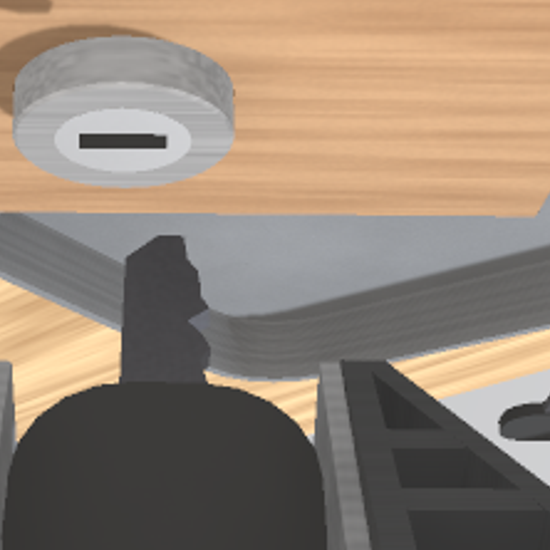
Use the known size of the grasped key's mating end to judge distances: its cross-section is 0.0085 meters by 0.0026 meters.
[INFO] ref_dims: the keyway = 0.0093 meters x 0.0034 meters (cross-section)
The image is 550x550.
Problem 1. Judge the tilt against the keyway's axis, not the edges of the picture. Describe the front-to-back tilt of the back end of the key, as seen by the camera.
Leaning toward the camera
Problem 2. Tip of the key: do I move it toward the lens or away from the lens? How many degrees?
Toward the lens, 20°
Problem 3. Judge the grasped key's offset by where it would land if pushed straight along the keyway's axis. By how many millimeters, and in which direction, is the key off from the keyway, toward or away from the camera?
7.8 mm toward the camera
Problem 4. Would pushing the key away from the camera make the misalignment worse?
No
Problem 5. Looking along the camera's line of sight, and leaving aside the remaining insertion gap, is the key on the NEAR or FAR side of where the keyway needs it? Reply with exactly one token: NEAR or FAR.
NEAR
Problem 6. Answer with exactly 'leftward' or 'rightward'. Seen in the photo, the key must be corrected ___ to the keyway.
leftward
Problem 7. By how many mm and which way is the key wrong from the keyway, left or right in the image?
4.9 mm right
